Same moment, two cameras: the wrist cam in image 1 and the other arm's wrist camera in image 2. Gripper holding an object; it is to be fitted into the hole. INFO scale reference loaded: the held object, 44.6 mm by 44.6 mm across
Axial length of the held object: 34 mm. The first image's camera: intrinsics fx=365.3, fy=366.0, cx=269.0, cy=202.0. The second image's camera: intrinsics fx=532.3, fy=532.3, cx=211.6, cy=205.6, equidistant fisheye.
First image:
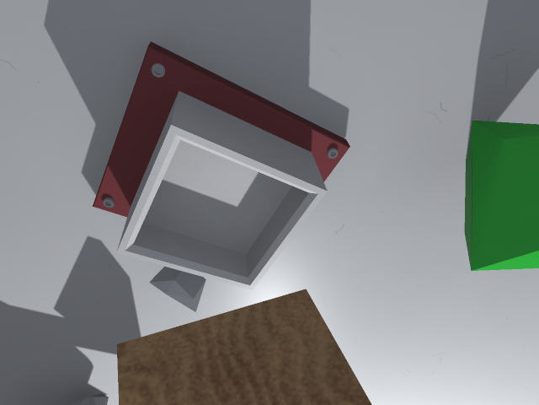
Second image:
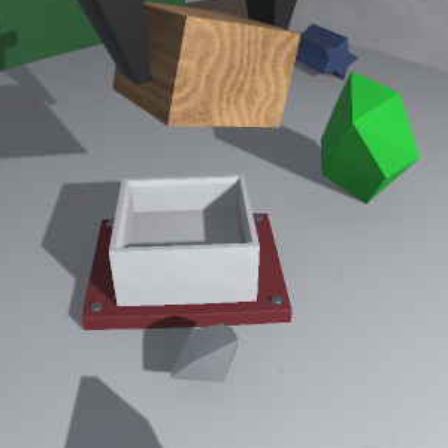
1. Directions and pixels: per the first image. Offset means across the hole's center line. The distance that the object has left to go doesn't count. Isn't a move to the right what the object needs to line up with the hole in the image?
No
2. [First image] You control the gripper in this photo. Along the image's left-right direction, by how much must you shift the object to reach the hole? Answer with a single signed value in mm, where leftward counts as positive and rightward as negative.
+1 mm
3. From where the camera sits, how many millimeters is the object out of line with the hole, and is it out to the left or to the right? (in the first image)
1 mm, to the right
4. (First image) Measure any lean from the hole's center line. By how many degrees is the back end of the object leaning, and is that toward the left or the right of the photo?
14°, toward the right.
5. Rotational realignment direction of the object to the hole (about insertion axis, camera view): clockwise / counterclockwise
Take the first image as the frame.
clockwise
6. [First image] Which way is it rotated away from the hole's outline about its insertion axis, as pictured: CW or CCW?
CCW
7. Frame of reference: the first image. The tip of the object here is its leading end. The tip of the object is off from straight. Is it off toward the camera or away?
away
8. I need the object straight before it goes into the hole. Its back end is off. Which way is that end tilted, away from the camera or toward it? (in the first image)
Toward the camera.
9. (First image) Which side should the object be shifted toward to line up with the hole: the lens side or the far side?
the lens side
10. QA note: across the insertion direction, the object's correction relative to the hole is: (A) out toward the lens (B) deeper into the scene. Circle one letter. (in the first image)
A
